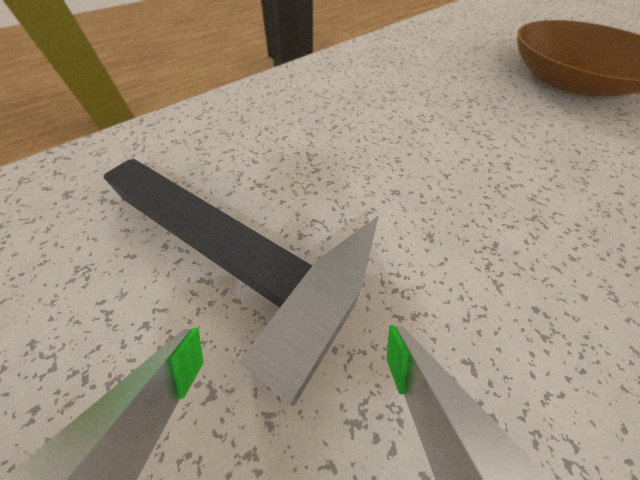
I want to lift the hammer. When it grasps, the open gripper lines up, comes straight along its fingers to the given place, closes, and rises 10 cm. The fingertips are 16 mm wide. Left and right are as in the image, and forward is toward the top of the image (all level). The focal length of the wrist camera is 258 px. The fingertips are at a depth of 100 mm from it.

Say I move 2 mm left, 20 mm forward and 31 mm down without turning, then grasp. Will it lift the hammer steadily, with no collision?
Yes.

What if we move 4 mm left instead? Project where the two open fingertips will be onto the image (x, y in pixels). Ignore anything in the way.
(190, 345) and (376, 342)

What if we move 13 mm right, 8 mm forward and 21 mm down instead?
(249, 336) and (401, 334)

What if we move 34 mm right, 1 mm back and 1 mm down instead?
(290, 349) and (473, 346)

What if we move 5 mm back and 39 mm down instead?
(227, 373) and (371, 371)

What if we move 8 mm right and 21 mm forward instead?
(233, 294) and (398, 292)

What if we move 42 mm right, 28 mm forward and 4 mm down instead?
(312, 282) and (465, 281)
